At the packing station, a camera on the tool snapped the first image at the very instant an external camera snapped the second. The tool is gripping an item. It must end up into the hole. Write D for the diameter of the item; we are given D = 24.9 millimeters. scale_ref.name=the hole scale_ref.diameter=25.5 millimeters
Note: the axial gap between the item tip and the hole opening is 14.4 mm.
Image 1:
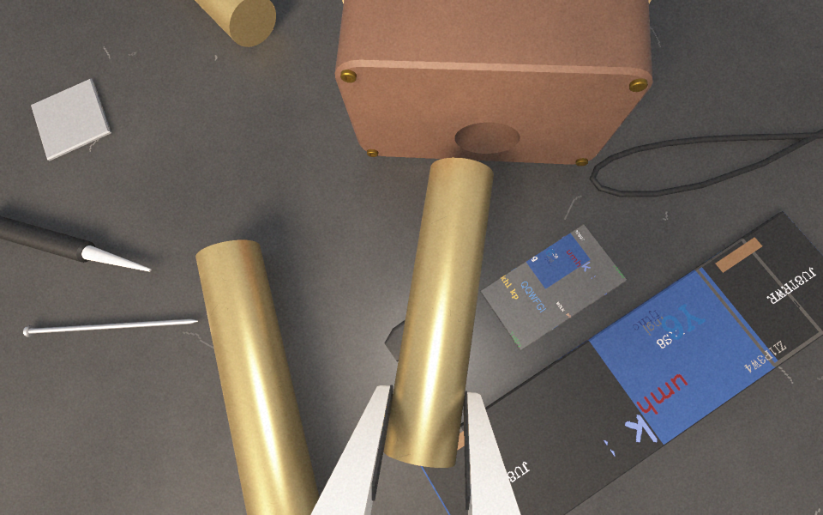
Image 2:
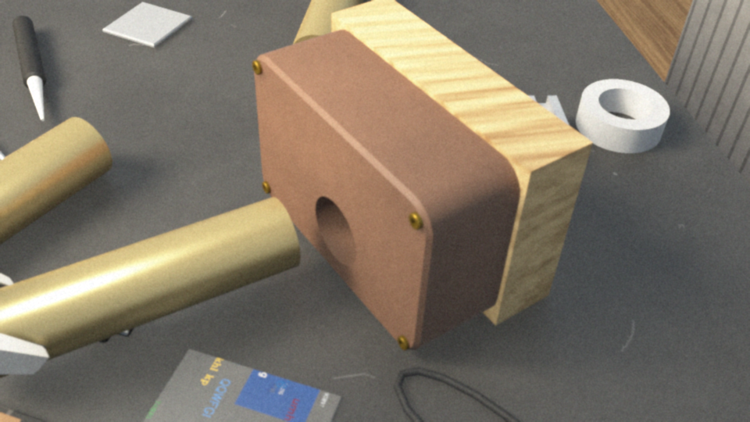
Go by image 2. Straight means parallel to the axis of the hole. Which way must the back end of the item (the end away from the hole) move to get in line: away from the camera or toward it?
Toward it
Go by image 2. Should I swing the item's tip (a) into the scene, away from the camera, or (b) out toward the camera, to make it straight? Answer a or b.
a
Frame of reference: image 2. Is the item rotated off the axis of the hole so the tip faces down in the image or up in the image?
Down
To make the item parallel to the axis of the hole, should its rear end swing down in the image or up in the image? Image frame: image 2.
Down
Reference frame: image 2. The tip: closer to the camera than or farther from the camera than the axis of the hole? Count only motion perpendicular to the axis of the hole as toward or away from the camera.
Farther
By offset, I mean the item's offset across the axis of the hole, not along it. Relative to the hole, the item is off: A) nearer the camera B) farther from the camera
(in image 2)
B
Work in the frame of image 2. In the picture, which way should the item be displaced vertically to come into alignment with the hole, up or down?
Down
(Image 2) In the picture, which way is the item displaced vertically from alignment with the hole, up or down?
Up
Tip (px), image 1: [461, 172]
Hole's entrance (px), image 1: [486, 139]
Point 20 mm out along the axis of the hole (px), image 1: [485, 186]
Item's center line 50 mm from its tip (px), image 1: [443, 297]
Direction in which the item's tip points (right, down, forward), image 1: [0.16, -0.96, 0.21]
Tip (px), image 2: [284, 232]
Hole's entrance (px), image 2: [335, 231]
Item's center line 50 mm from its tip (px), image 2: [139, 283]
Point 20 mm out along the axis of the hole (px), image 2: [283, 254]
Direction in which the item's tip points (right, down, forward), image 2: [0.87, -0.32, 0.38]
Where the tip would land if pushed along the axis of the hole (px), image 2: [320, 216]
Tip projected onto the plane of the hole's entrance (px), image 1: [463, 138]
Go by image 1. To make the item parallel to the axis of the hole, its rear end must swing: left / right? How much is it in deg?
Right, 5°
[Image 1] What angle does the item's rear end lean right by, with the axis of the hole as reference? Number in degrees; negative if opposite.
-5
